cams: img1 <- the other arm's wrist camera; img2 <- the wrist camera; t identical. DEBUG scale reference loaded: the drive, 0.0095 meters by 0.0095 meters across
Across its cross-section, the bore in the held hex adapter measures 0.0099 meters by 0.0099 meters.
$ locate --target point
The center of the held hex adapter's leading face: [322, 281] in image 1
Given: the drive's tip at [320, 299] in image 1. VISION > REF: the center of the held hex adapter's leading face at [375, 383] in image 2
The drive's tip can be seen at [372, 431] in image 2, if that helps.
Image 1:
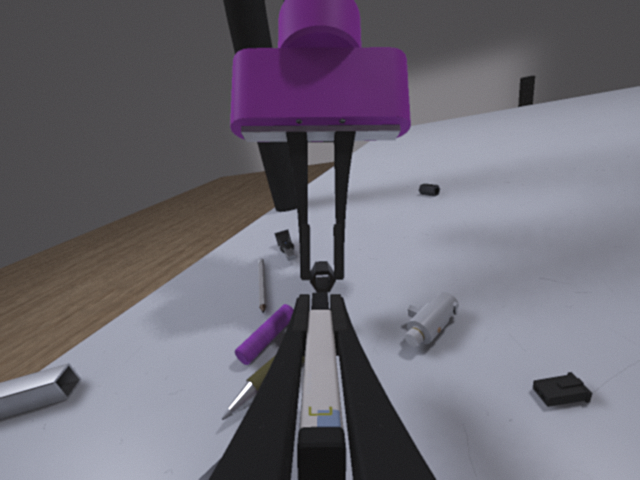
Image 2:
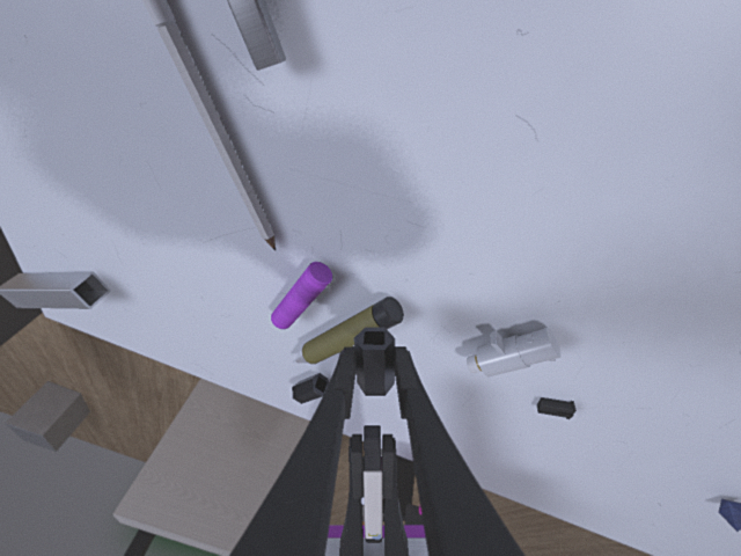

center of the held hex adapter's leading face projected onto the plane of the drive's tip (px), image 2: [376, 430]
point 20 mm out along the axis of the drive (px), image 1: [319, 288]
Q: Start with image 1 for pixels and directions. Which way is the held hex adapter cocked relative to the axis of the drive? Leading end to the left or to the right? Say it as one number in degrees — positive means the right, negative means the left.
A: 1
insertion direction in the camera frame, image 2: [0.01, 0.89, 0.46]
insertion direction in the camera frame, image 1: [0.00, 0.17, -0.99]
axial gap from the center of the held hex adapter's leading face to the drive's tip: 35.2 mm
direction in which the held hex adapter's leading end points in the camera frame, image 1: [0.02, 0.17, -0.99]
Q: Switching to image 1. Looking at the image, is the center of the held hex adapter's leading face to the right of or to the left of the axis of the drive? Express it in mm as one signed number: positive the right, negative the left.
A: 2.2
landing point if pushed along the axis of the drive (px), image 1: [323, 300]
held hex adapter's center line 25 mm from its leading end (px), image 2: [374, 344]
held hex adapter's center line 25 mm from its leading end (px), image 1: [321, 272]
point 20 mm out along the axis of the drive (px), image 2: [371, 405]
